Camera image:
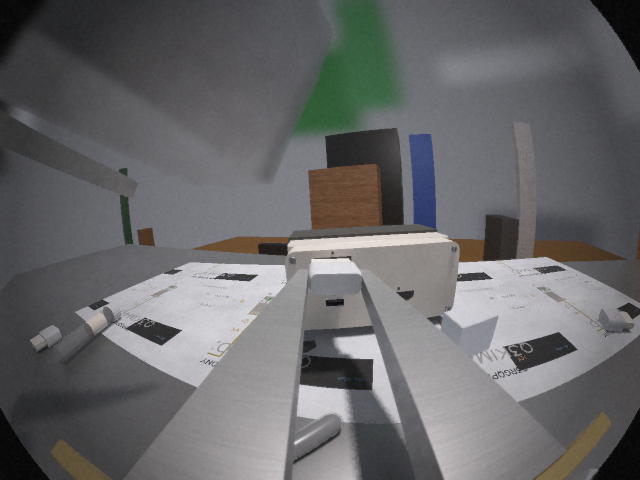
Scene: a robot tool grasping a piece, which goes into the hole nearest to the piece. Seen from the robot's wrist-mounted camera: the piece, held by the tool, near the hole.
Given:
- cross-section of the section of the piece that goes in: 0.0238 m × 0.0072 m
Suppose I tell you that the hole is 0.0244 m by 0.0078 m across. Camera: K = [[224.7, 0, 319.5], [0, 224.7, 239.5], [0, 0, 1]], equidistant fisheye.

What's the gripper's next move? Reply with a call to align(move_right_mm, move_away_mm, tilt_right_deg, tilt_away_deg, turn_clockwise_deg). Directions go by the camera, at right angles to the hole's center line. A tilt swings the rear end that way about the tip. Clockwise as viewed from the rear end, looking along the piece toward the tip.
align(2.0, 0.0, -3, 1, -3)

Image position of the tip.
(330, 264)

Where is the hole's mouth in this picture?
(333, 262)

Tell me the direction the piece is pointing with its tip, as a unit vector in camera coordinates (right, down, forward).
[-0.04, -0.15, 0.99]

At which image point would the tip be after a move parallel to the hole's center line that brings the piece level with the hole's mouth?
(330, 263)
